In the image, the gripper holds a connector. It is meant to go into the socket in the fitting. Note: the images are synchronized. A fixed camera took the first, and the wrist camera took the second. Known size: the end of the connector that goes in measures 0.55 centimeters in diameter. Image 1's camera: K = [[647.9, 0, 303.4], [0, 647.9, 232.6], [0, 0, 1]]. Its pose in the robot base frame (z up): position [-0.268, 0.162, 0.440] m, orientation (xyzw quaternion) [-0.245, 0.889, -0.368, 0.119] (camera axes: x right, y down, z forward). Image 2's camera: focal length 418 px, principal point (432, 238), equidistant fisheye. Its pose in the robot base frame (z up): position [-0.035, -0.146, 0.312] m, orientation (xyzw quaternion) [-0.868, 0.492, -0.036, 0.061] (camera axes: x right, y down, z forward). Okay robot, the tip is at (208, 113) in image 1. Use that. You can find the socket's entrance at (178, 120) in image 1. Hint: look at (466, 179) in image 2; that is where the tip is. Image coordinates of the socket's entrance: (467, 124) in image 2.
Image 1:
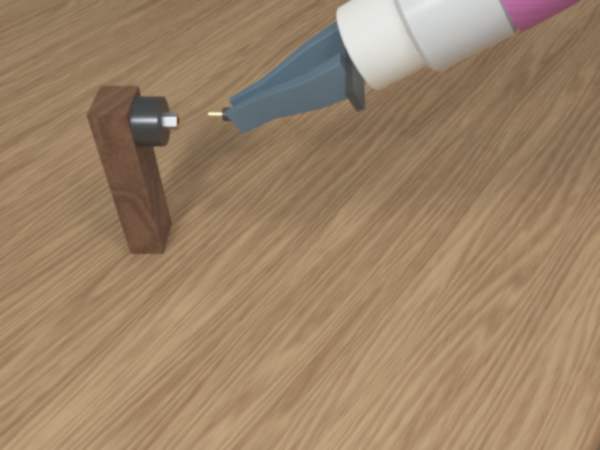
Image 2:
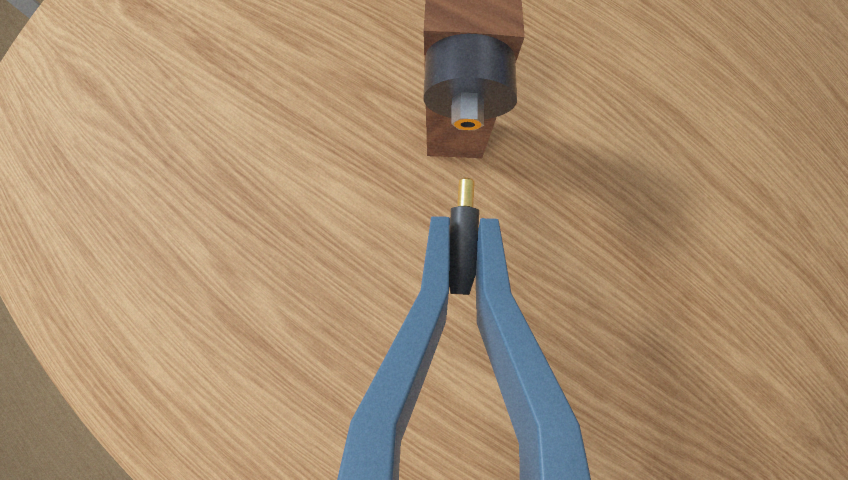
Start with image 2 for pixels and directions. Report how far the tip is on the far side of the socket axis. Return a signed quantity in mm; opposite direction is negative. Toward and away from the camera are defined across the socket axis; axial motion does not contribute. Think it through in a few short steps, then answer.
Image 2: tip at (466, 179), socket at (467, 124)
Image 1: tip at (208, 113), socket at (178, 120)
Let g be the gap along the axis, d the offset away from image 2's camera, and s the offset to the right in image 2
s ≈ 0.0 mm
In image 2 it looks 19.1 mm out along the axis: 0.91 g + 0.41 d = 19.1
In image 1 it looks -5.1 mm across the axis (down is positive): 0.77 d - 0.63 s = -5.1
Solving: g = 24.0 mm, d = -6.6 mm
So: -6.6

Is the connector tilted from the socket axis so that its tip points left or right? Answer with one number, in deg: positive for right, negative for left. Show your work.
Tip at (466, 179)
30 mm back along its center line: (461, 264)
If it were straight, that would be at (464, 265)
The difference has a component of 2.9 px left
At about 2.97 px/mm, that's 2.9 / 2.97 = 1.0 mm
Its tail end leans asin(1.0 / 30) = 2° that way, so its tip points right
So: 2

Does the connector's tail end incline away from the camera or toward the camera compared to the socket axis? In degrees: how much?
0°
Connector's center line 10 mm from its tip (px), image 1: (222, 114)
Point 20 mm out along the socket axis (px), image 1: (204, 121)
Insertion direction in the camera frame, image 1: [-1.00, -0.01, 0.06]
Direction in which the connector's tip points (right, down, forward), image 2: [0.07, -0.99, 0.15]
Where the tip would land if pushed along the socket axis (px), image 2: (467, 117)
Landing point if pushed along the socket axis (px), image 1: (176, 113)

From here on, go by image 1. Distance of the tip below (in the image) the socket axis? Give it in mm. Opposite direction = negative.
-5.1

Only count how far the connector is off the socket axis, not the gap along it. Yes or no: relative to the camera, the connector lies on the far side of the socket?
No

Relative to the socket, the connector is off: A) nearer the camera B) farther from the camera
A
